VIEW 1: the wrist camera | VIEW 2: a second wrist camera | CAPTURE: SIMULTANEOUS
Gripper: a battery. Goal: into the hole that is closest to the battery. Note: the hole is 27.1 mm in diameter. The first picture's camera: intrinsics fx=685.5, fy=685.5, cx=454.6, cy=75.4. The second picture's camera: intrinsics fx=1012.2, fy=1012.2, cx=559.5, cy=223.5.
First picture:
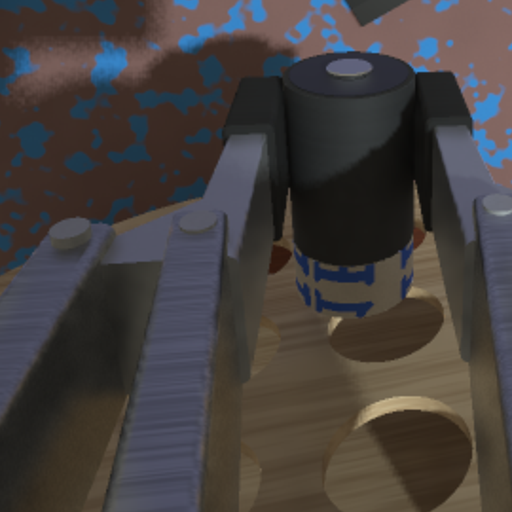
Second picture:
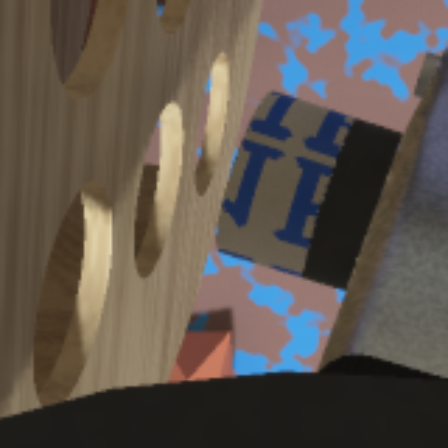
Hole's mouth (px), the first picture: (385, 320)
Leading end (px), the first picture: (355, 279)
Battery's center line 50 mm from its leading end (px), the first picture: (349, 72)
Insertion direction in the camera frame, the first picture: [0.11, 0.95, 0.31]
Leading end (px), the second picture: (245, 171)
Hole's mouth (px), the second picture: (160, 190)
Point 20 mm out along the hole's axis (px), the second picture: (294, 211)
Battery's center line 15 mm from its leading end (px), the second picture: (341, 201)
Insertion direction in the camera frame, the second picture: [-0.97, -0.16, -0.18]
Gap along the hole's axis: 12.1 mm
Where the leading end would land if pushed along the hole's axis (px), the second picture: (163, 157)
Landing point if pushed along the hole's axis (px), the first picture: (363, 324)

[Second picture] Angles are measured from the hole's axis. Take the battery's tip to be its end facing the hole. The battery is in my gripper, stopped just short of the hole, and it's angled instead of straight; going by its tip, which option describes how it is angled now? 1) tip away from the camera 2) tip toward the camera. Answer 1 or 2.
1

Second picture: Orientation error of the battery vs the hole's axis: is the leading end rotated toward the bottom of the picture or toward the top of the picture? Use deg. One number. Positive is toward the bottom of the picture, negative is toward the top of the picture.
-8

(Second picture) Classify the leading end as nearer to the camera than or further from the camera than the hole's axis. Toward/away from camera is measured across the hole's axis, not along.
Nearer
